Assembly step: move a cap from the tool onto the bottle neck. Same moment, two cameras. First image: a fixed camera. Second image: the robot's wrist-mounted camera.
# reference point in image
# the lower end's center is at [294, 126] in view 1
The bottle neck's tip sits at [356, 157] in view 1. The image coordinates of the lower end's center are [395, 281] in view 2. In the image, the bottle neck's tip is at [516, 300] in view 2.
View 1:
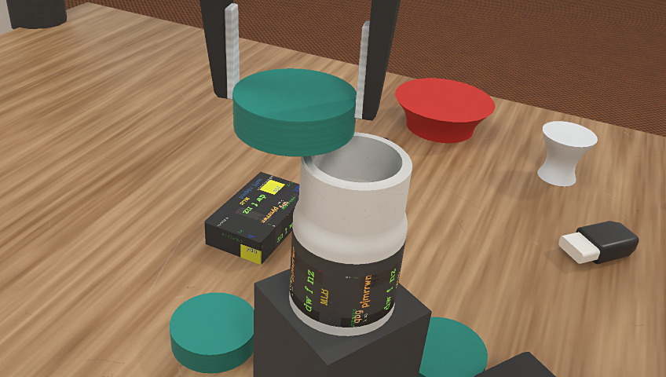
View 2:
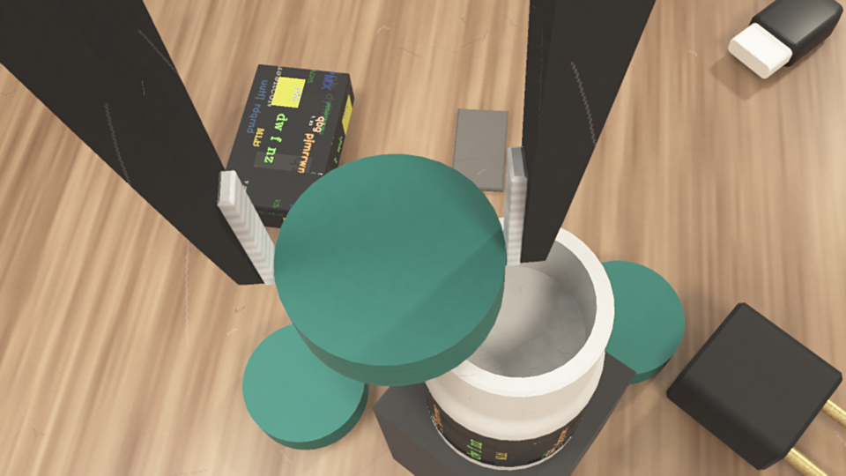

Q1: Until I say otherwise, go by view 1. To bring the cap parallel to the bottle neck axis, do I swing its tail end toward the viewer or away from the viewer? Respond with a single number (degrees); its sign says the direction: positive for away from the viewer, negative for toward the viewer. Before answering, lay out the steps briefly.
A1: If it were straight, the cap would be seen about 62° from end-on
It's seen about 62° from end-on
Its tail end leans 62 - 62 = 0°
Final answer: 0
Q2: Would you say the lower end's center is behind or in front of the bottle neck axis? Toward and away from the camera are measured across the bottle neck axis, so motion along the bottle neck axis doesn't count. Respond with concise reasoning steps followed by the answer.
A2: View 1: lower end at [294, 126], bottle neck at [356, 157]
View 2: lower end at [395, 281], bottle neck at [516, 300]
Let g be the gap along the axis, d the offset away from view 1's camera, and s the offset to the right in view 1
s ≈ -20.0 mm
In view 1 it looks 7.6 mm out along the axis: 0.86 g + 0.5 d + 0.03 s = 7.6
In view 2 it looks 0.4 mm out along the axis: 0.37 g + 0.85 d + 0.38 s = 0.4
Solving: g = 5.4 mm, d = 7.0 mm
Final answer: behind
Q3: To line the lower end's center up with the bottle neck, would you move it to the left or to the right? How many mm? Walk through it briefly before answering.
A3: Lower end at [294, 126], bottle neck at [356, 157]
Gap along the axis ≈ 5.3 mm
Pushed straight on, it lands at [293, 141]
Its miss has a component of 64.1 px to the left
Scale that way ≈ 3.21 px/mm
Offset = 64.1 / 3.21 = 20.0 mm
Final answer: 20.0 mm right
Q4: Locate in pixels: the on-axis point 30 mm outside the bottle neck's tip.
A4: [366, 66]
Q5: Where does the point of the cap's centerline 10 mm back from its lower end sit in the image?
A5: [295, 97]
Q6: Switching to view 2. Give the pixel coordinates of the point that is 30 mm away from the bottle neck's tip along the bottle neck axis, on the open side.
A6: [526, 223]
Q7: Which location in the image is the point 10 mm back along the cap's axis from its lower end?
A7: [389, 257]
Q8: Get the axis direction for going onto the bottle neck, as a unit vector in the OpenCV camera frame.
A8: [0.05, 0.44, 0.90]
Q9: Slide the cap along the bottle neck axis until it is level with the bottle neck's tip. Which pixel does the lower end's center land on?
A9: [398, 292]
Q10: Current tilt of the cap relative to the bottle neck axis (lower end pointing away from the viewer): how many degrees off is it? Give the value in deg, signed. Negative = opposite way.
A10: 0
